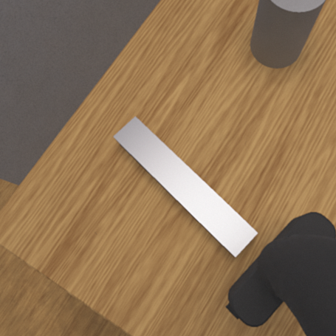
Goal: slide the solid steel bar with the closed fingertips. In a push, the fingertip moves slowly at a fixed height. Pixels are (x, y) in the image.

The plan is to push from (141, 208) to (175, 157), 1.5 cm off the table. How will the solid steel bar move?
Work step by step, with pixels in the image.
In the image, it goes mostly up.
The center of mass is at (183, 185).
The push's line passes left of the center of mass.
Pushing up, left of the center of mass, turns it clockwise.
Answer: It slides, and turns clockwise by about 25° (seen from above).
